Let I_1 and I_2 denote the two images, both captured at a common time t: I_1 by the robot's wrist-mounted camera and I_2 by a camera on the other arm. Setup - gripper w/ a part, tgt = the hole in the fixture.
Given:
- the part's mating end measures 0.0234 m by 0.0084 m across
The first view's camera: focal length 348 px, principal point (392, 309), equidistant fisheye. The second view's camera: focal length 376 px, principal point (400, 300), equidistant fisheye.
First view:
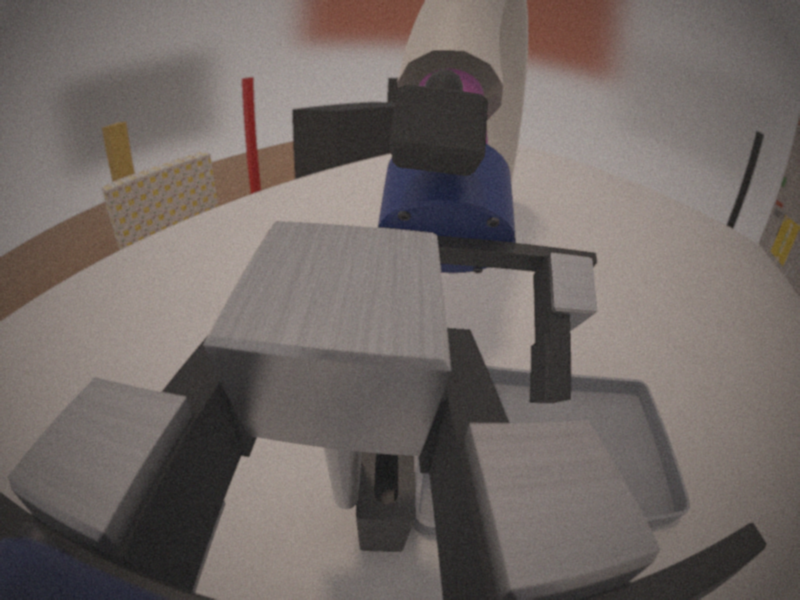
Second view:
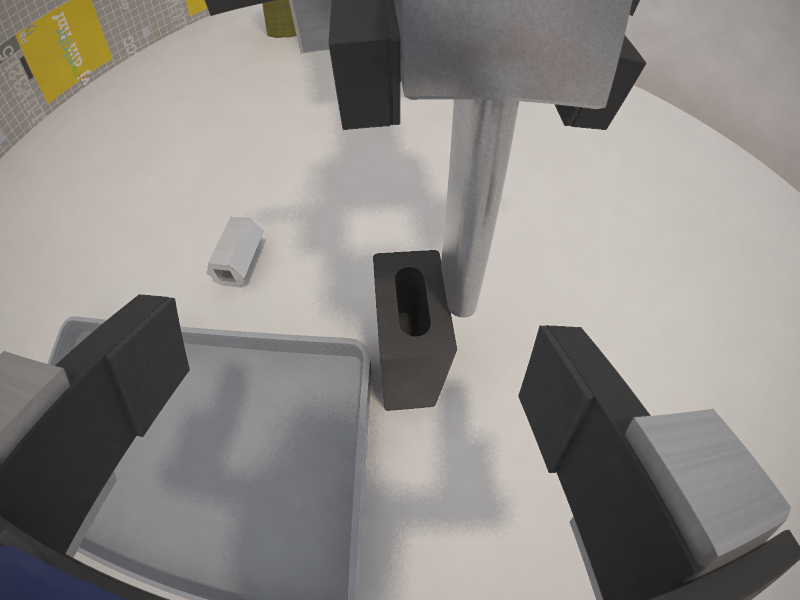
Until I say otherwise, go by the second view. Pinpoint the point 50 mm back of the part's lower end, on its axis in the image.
(479, 135)
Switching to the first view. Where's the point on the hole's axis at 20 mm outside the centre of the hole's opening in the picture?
(389, 450)
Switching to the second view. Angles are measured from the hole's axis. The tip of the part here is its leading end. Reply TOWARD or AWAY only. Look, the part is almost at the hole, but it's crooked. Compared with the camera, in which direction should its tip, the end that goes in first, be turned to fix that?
AWAY
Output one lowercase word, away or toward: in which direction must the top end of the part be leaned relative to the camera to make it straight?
toward
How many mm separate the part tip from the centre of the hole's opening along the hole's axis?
1.2 mm
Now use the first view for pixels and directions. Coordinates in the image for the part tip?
(348, 480)
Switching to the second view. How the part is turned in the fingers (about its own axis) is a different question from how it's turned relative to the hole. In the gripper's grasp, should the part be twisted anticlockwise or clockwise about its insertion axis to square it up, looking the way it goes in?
Anticlockwise
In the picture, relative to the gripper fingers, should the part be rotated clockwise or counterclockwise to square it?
It should be rotated counterclockwise.
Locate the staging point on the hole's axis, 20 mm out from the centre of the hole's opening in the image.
(416, 258)
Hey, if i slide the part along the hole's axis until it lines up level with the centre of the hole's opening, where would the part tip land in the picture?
(457, 287)
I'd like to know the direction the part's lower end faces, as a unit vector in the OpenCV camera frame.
[0.02, 0.59, 0.81]
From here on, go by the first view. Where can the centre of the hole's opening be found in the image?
(386, 475)
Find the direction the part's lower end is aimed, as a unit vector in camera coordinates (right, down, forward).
[-0.09, 0.73, 0.68]
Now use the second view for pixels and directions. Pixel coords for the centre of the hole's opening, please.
(412, 299)
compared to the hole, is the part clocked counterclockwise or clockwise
clockwise
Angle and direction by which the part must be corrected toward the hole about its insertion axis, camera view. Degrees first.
2° counterclockwise
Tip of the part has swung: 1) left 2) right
2
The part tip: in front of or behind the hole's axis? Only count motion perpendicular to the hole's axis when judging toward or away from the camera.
behind
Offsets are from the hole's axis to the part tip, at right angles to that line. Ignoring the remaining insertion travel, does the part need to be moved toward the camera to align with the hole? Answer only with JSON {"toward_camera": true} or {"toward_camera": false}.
{"toward_camera": true}
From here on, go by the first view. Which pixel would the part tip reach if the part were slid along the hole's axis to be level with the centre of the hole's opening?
(348, 481)
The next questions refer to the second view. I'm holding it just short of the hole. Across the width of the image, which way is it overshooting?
To the right.
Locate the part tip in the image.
(458, 285)
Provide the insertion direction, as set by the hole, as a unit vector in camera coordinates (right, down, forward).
[-0.02, 0.52, 0.85]
